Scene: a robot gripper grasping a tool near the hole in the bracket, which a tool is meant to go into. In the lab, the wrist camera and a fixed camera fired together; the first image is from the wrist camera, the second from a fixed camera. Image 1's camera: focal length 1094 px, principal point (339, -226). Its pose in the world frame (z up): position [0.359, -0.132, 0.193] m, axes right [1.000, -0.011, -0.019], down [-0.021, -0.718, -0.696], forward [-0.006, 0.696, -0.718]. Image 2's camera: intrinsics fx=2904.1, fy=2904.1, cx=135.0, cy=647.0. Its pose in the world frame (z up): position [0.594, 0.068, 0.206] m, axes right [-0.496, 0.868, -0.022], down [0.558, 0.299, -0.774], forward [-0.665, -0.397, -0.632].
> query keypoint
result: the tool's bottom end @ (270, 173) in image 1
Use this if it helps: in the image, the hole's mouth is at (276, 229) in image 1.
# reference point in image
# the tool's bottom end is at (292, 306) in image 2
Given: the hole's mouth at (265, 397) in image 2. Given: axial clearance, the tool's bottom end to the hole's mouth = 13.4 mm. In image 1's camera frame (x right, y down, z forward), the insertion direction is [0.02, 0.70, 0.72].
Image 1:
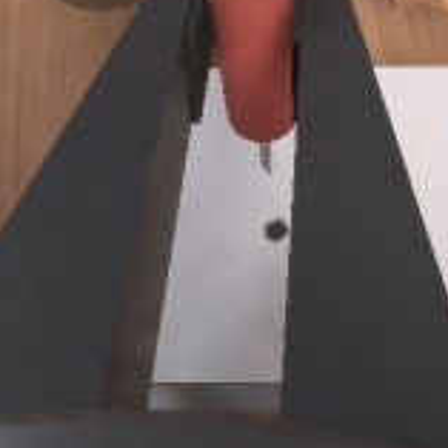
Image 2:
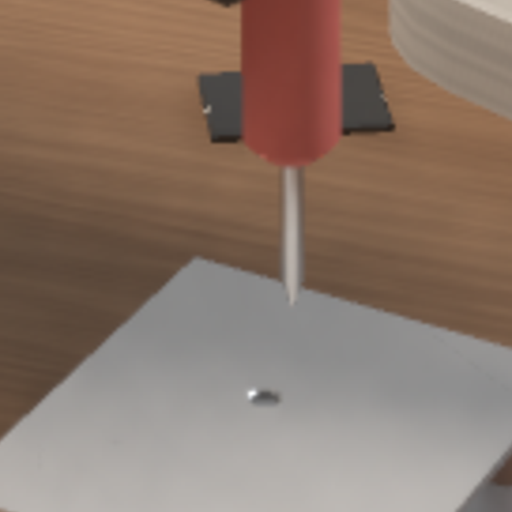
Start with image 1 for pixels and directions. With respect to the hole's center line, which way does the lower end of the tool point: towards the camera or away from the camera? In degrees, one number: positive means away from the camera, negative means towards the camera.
1
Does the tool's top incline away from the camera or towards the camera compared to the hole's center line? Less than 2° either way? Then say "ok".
ok
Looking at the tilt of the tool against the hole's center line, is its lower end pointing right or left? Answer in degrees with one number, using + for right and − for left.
-1
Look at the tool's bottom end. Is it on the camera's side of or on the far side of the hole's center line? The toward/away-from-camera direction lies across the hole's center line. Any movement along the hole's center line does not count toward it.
far side
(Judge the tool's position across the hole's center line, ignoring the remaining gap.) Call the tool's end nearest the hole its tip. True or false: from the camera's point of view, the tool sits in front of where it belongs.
False
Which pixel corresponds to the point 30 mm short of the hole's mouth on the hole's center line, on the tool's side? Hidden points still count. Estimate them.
(263, 145)
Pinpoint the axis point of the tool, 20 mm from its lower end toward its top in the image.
(264, 113)
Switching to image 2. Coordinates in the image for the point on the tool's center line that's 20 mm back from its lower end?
(291, 150)
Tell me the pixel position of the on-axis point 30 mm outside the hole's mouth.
(266, 170)
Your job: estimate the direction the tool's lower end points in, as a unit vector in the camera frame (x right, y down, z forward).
[0.04, 0.77, 0.64]
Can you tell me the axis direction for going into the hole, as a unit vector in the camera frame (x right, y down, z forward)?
[0.02, 0.77, 0.63]
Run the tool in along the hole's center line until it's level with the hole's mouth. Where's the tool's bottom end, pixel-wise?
(290, 404)
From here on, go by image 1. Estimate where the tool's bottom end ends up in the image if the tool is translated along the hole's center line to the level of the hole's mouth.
(276, 209)
